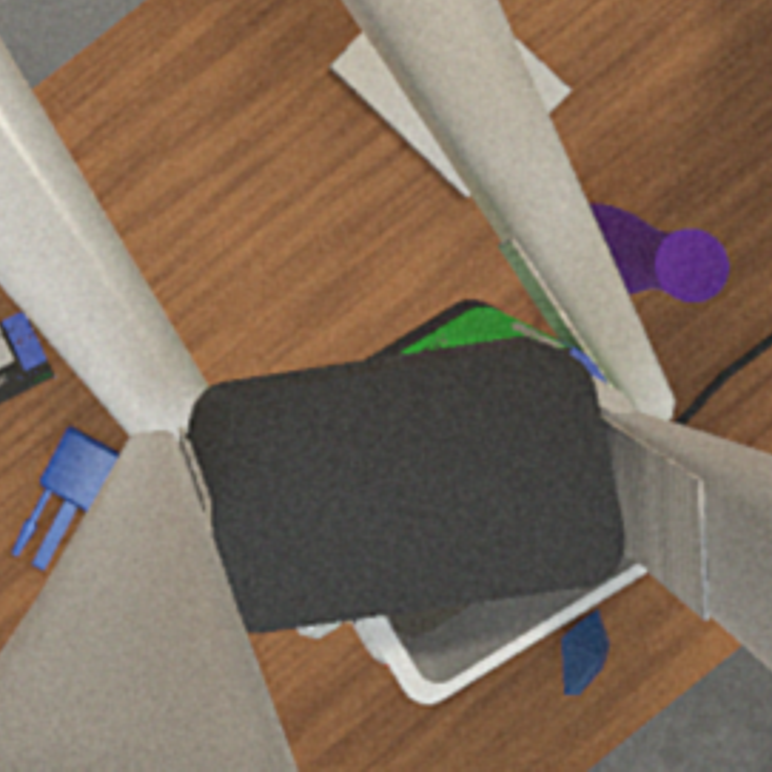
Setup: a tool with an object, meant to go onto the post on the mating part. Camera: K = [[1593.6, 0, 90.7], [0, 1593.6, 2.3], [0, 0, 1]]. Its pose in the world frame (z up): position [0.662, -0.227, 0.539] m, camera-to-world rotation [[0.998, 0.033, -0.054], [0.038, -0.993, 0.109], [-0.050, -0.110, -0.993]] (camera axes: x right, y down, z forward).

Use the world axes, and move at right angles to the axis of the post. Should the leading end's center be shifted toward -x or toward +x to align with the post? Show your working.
Move to the right ≈ 16.1 mm, along [1.00, 0.04, -0.02]
Move toward the bottom of the picture ≈ 9.8 mm, along [0.04, -1.00, -0.03]
x: 16.1 × 1.0 + 9.8 × 0.04 = 16.5 mm
So: +x
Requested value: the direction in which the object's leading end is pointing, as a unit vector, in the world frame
[0.04, -0.02, -1.00]
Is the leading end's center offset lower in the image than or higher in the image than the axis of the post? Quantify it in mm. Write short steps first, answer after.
Leading end at [388, 467], post at [516, 543]
Gap along the axis ≈ 3.0 mm
Pushed straight on, it lands at [384, 461]
Its miss has a component of 81.0 px toward the top of the picture
Scale that way ≈ 8.25 px/mm
Offset = 81.0 / 8.25 = 9.8 mm
So: 9.8 mm higher
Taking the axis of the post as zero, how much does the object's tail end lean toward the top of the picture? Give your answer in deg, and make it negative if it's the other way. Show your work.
Leading end at [388, 467]
10 mm back along its center line: [396, 480]
If it were straight, that would be at [401, 485]
The difference has a component of 4.3 px toward the top of the picture
At about 8.78 px/mm, that's 4.3 / 8.78 = 0.5 mm
Its tail end leans asin(0.5 / 10) = 3° that way, so its leading end points toward the bottom of the picture
So: 3
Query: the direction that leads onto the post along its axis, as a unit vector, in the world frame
[-0.02, 0.03, -1.00]
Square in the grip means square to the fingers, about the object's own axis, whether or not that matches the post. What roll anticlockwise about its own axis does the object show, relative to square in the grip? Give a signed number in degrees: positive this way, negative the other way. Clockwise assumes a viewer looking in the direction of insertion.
7
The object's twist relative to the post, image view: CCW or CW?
CW
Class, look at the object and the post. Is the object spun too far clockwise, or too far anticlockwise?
clockwise
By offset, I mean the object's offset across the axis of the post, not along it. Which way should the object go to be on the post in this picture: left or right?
right
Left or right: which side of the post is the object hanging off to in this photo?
left
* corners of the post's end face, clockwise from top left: [323, 556], [613, 375], [711, 531], [418, 713]
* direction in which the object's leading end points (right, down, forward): [0.09, 0.13, 0.99]
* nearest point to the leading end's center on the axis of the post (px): [522, 550]
